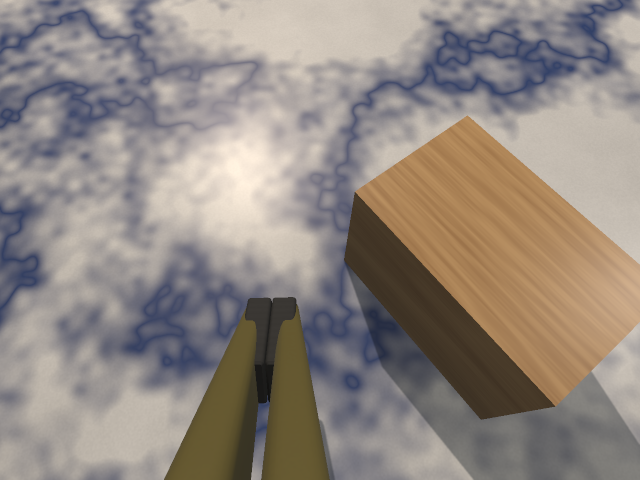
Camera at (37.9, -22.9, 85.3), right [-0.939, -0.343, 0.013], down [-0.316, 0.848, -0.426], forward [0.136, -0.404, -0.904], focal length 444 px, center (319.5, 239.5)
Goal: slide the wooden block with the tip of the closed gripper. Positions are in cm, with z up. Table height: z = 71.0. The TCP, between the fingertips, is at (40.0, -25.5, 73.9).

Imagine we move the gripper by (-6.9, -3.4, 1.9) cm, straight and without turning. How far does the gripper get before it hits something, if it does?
About 3.4 cm

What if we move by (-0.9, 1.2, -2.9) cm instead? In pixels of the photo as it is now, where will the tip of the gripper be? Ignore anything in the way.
(294, 388)

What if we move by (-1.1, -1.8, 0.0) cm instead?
(335, 268)
